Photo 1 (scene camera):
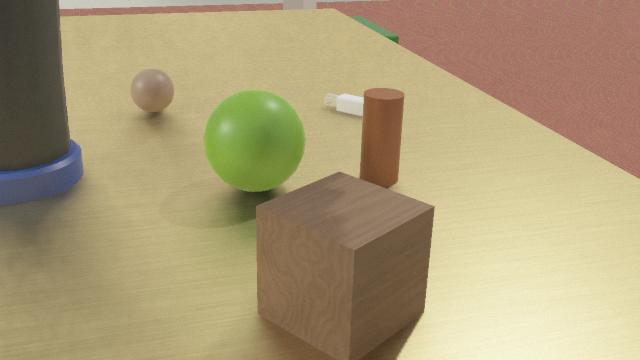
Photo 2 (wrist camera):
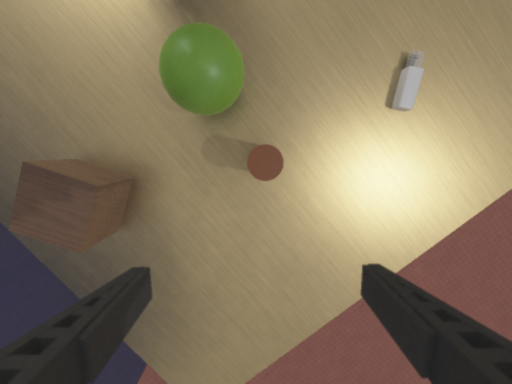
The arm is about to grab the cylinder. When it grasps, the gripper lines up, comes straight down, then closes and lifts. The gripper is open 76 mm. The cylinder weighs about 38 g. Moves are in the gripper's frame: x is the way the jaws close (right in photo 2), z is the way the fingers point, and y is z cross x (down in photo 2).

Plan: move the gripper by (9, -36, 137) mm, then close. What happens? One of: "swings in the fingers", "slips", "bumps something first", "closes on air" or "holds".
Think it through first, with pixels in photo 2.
Open fingertips: (221, 163) and (308, 162)
Their height above the table: 41 mm
Way in: clear.
The fingers overlap it by 25 mm from their tips.
Width at the pads: 28 mm
Once gripped, the pads press on it head-on.
Weight: about 38 g
Center of mass: (263, 161), 2 mm horizontally from the middle of where it's gripped
The pads can hold that.
Answer: holds

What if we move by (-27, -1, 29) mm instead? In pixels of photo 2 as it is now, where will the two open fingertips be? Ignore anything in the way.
(119, 250) and (279, 248)

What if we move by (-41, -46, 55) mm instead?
(112, 154) and (250, 152)

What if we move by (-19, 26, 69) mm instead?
(169, 265) and (286, 263)

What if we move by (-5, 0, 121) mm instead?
(203, 207) and (294, 206)
